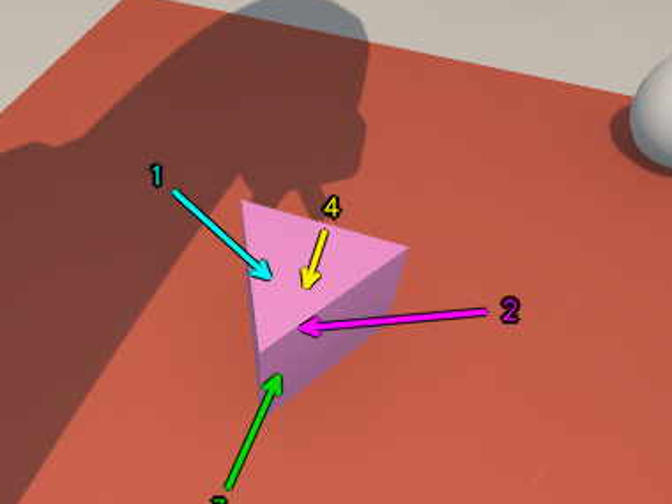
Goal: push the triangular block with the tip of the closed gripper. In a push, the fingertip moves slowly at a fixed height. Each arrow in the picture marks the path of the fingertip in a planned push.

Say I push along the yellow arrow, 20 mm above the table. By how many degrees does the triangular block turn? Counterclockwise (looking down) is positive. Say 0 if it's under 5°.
0
